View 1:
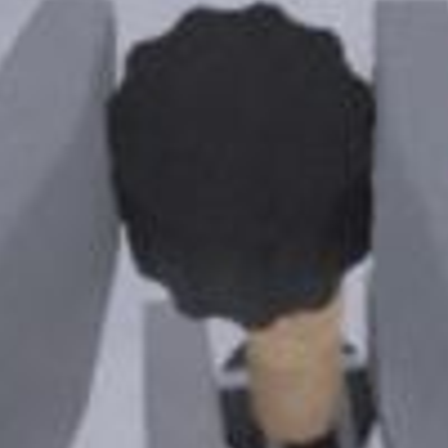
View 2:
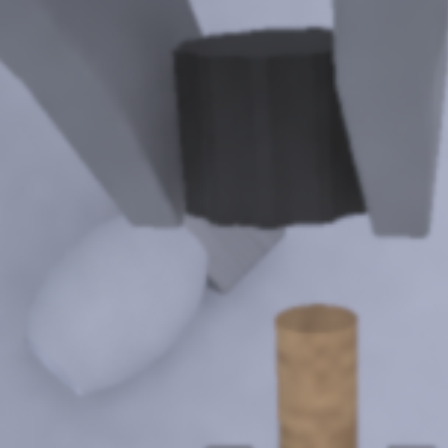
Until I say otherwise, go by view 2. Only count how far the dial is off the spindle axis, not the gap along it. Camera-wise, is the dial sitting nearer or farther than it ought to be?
farther
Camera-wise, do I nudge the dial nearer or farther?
nearer
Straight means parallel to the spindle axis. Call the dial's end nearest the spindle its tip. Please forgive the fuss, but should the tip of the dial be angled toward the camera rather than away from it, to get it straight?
No
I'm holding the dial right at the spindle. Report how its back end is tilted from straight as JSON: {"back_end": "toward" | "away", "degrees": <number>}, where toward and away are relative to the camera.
{"back_end": "away", "degrees": 2}
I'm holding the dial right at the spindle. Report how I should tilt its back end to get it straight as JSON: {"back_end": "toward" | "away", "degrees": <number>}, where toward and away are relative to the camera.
{"back_end": "toward", "degrees": 2}
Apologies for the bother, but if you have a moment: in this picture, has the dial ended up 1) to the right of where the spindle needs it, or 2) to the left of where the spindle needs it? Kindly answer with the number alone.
2
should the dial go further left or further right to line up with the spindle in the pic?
further right
